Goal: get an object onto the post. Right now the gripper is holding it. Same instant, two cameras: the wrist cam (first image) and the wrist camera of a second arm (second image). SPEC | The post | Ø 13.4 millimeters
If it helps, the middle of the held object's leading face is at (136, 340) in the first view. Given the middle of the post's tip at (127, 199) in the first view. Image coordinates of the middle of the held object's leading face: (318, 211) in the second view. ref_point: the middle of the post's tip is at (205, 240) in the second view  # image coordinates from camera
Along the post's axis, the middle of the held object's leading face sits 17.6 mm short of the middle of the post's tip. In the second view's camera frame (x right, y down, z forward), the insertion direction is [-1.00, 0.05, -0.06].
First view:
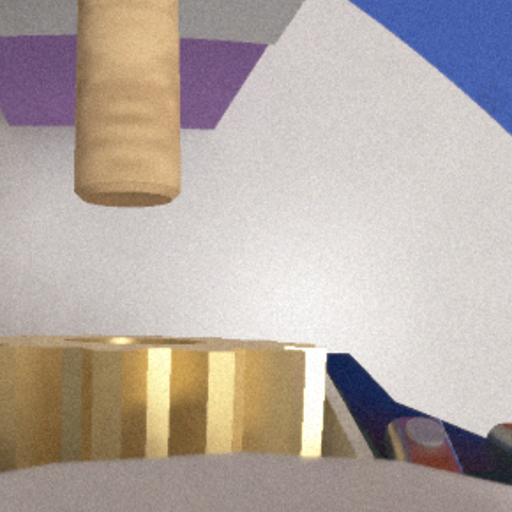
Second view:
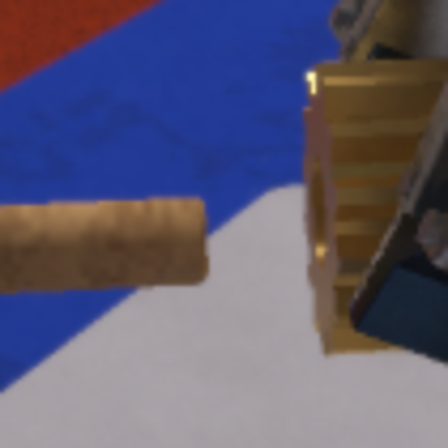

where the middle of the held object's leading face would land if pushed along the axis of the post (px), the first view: (137, 194)
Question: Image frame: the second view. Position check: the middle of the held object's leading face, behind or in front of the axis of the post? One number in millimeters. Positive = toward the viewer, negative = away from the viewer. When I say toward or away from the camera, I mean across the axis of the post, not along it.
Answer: 0.4
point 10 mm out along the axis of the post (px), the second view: (270, 237)
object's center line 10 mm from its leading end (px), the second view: (383, 208)
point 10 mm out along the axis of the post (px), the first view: (126, 278)
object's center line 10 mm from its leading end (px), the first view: (134, 423)
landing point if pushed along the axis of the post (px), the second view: (204, 216)
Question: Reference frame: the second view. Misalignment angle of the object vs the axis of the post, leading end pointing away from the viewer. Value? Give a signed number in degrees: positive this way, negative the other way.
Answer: 0
